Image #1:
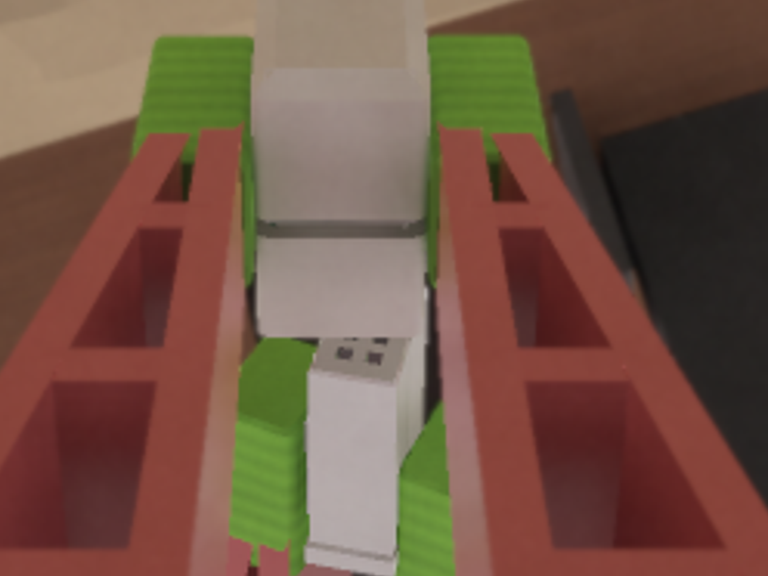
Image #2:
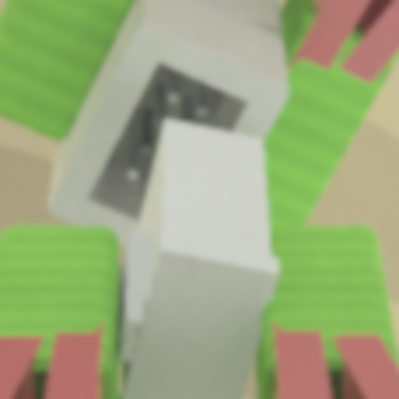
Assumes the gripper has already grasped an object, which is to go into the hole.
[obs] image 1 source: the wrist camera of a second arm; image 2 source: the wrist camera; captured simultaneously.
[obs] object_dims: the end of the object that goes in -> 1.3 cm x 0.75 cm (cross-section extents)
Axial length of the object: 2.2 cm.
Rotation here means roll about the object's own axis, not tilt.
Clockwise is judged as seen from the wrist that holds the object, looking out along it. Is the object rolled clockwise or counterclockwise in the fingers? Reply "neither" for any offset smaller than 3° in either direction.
Clockwise

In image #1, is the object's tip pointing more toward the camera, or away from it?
Toward

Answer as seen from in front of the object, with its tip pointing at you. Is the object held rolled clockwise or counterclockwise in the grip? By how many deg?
13° counterclockwise

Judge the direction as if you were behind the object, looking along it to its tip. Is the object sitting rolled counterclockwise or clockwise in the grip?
Clockwise
